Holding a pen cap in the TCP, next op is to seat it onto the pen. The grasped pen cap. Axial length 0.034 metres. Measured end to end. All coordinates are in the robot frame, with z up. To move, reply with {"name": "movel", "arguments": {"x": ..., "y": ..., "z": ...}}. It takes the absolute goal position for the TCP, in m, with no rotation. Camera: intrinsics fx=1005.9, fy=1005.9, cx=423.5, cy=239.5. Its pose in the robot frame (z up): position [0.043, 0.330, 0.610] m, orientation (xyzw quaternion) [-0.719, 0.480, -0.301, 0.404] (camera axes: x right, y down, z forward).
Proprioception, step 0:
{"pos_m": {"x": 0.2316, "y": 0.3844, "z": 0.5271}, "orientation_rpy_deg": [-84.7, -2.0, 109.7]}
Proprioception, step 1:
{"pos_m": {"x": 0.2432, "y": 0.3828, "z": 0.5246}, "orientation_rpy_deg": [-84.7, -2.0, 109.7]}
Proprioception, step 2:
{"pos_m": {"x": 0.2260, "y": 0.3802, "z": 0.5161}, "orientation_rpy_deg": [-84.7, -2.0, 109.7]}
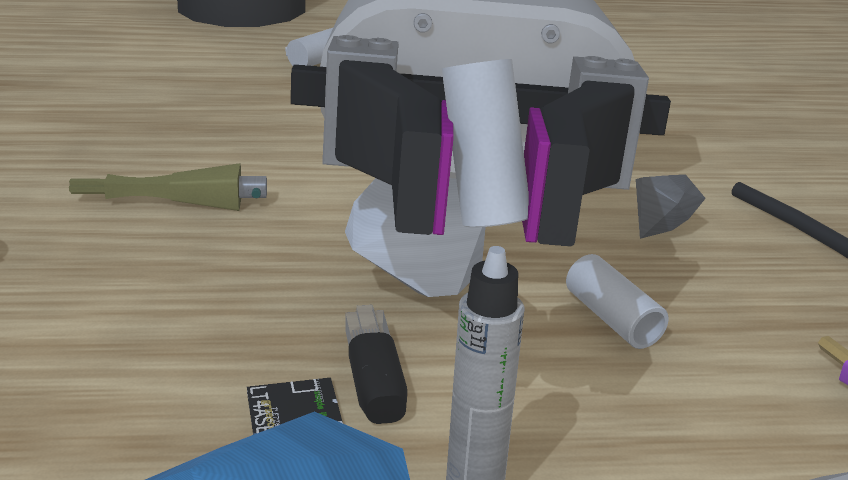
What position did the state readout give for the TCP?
{"x": 0.2260, "y": 0.3802, "z": 0.5161}
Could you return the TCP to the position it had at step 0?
{"name": "movel", "arguments": {"x": 0.2316, "y": 0.3844, "z": 0.5271}}
